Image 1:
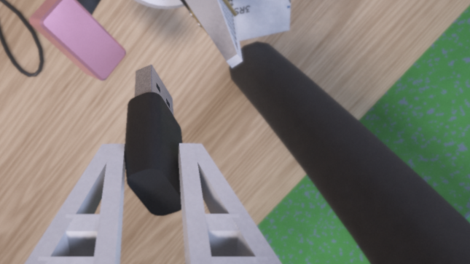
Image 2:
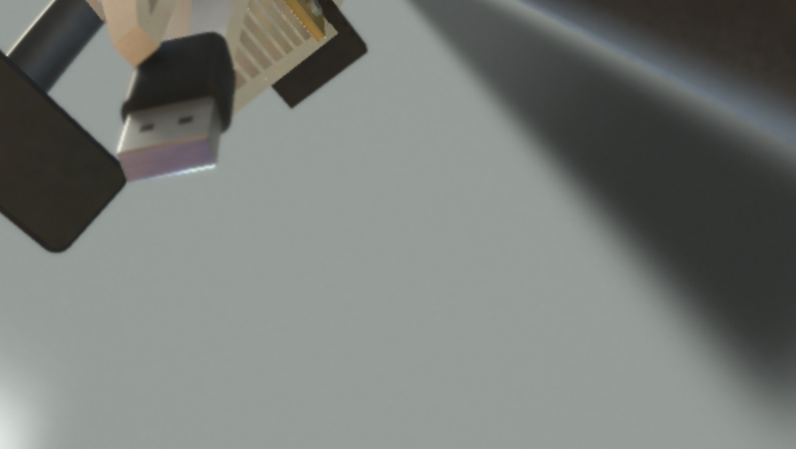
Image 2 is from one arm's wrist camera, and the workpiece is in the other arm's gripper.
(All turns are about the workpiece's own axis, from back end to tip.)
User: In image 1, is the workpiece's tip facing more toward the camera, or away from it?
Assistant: away
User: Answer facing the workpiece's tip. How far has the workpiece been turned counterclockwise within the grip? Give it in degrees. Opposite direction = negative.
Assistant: -27
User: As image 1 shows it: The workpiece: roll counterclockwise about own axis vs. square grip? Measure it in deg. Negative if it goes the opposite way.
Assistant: 27
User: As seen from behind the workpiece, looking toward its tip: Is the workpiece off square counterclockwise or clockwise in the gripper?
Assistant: counterclockwise
